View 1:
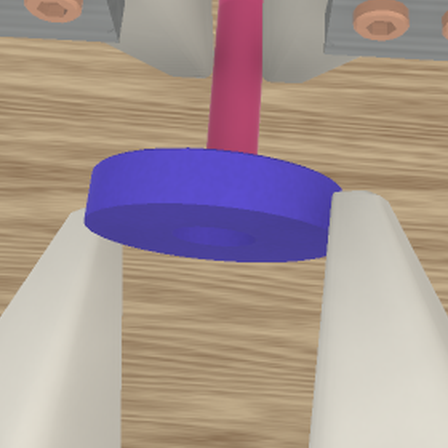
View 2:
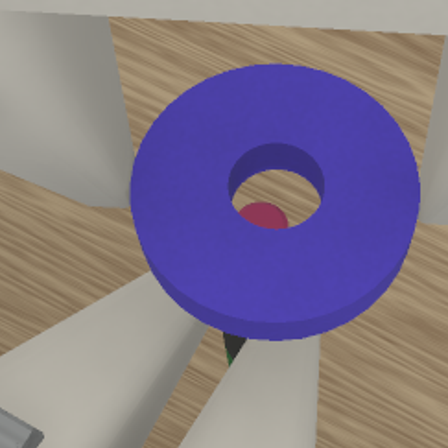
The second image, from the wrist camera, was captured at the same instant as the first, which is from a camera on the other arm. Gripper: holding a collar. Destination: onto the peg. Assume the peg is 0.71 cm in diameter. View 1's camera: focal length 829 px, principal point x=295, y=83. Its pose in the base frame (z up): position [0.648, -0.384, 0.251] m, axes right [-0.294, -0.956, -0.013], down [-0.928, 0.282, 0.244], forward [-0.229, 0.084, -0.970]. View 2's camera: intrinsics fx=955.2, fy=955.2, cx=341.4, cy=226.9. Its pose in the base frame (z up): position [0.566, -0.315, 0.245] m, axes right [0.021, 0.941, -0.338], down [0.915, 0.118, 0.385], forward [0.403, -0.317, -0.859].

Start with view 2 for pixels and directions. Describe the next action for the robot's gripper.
Tilt the collar's back end 2 degrees farther from the camera, pivoting on its leading end. Shift the collar 2.1 mm left. Then slide it straight on.
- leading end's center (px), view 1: x=219, y=187
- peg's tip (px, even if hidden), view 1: x=230, y=168
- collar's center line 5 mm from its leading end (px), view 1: x=215, y=223
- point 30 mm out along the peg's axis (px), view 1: x=213, y=404
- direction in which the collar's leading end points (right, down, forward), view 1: [0.07, -0.92, 0.39]
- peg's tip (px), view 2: x=260, y=223
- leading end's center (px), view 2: x=276, y=210
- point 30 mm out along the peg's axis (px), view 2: x=250, y=86
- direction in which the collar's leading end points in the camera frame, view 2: [-0.06, 0.42, 0.91]
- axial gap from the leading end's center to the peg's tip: 2.2 mm
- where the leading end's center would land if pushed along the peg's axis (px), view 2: x=276, y=218
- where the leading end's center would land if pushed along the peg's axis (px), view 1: x=220, y=171
